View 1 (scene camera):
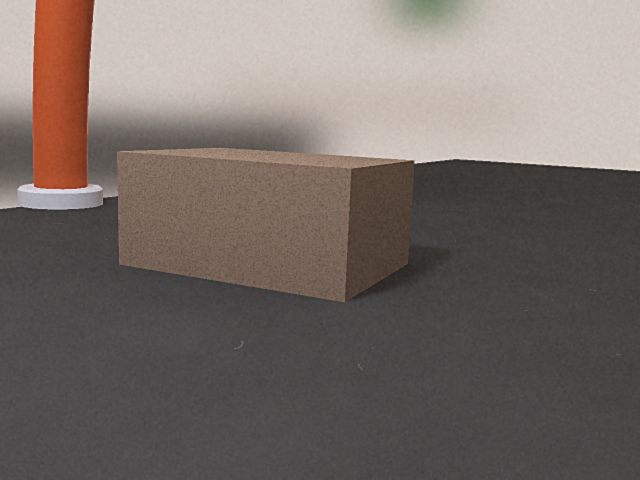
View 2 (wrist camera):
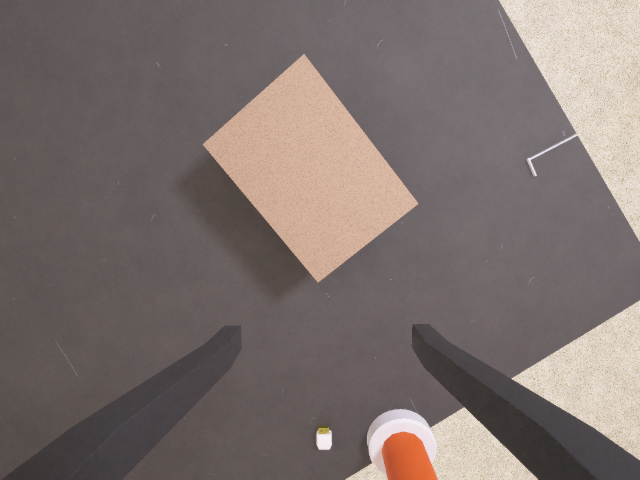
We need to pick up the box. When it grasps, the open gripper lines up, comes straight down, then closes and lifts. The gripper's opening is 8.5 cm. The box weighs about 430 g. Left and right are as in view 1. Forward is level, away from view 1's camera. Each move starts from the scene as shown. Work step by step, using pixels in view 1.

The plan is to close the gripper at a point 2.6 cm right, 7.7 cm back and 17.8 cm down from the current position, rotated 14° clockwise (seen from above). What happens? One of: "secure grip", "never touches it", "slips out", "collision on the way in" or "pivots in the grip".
Open fingertips: [174, 204] and [292, 205]
Their height above the table: 4.3 cm
Way in: a finger hits the box at [162, 152].
Answer: collision on the way in

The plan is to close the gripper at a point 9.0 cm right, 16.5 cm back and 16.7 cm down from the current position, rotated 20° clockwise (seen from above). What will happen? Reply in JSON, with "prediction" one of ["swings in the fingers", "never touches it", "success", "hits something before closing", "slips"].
Open fingertips: [250, 208] and [394, 212]
Their height above the table: 5.4 cm
Way in: clear.
The fingers overlap it by 2.6 cm from their tips.
They meet a corner or a slope.
That's too steep for friction to hold.
Answer: {"prediction": "slips"}
